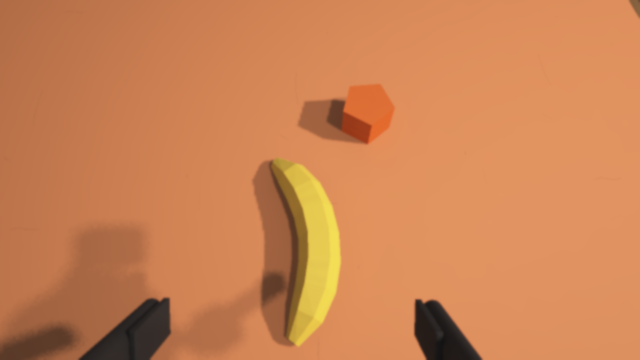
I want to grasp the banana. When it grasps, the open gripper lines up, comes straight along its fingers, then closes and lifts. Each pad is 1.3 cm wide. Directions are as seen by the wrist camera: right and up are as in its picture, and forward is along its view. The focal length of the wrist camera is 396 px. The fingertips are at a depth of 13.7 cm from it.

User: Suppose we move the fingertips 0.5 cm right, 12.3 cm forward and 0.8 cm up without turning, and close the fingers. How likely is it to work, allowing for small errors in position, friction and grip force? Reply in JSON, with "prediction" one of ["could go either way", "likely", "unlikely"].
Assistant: {"prediction": "unlikely"}
